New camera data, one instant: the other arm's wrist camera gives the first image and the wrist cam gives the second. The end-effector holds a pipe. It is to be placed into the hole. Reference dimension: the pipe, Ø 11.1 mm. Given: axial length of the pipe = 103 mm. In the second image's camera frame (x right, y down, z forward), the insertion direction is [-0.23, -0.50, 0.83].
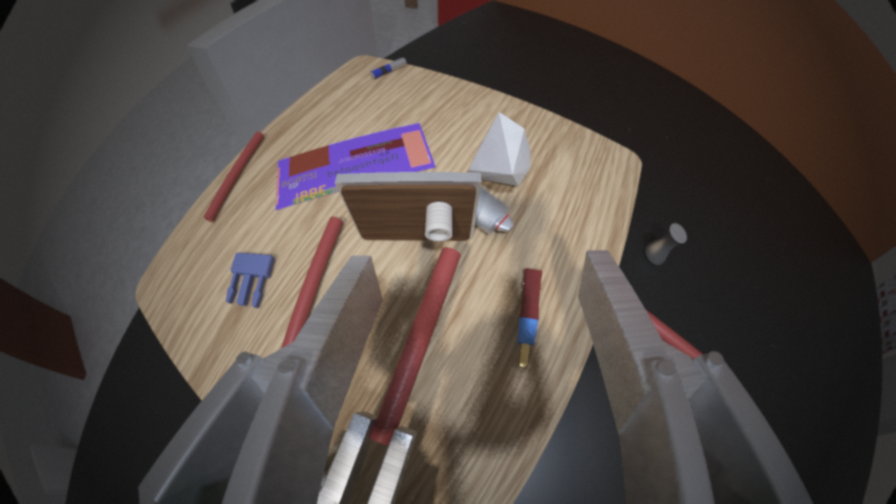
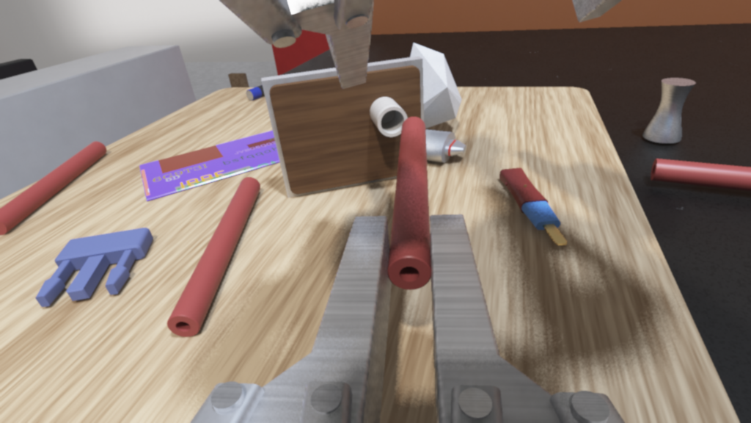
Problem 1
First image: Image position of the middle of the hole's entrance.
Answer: [438, 234]
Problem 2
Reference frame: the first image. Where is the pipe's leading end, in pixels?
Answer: [451, 252]
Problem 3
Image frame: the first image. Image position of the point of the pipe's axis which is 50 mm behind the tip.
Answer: [418, 339]
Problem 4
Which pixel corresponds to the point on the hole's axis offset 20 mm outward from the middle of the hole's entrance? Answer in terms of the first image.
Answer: [437, 268]
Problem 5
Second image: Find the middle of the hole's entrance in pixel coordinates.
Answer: [392, 122]
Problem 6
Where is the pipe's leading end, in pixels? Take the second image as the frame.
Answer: [413, 128]
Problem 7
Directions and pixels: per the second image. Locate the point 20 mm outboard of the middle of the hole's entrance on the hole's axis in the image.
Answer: [404, 136]
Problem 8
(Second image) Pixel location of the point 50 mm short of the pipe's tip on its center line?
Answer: [412, 177]
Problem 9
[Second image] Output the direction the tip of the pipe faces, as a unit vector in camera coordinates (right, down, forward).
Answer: [0.09, -0.52, 0.85]
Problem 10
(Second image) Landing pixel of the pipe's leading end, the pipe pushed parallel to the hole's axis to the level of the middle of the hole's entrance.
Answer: [406, 120]
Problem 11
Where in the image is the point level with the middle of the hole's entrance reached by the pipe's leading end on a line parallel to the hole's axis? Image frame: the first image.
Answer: [451, 235]
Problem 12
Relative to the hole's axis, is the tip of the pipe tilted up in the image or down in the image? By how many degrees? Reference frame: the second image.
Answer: Up, 1°
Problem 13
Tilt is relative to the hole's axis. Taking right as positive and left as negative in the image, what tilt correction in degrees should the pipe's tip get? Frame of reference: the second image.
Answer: -18°
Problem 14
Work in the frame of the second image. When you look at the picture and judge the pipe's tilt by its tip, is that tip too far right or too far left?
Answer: The tip is too far right.
